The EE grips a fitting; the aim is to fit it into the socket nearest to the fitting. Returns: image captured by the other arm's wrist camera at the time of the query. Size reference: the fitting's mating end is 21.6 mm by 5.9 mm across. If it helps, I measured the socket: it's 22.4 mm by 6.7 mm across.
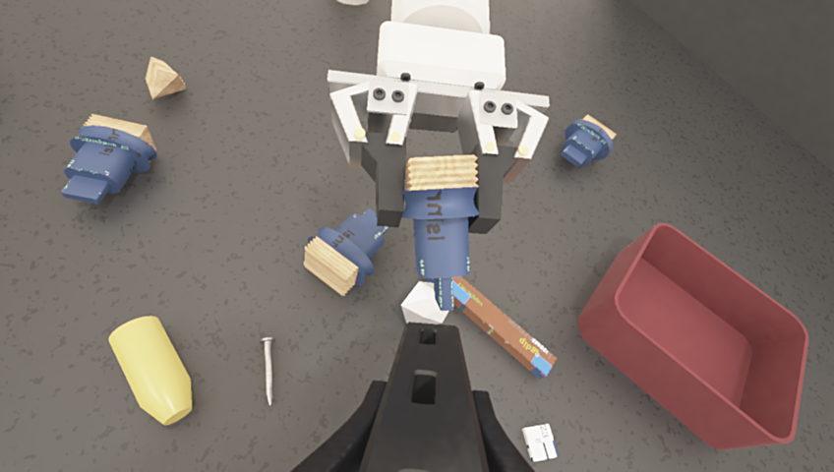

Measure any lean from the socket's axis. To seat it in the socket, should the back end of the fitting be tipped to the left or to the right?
right
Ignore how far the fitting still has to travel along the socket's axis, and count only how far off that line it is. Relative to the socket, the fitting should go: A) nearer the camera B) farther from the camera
A
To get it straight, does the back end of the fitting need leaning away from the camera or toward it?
Away from the camera
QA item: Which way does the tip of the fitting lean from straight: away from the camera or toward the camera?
The tip leans 5° away from the camera.
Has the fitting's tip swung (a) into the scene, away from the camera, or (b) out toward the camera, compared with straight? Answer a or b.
a
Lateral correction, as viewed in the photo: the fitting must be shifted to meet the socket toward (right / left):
Left
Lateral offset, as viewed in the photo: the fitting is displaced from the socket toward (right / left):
Right
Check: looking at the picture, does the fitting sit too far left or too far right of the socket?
Too far right
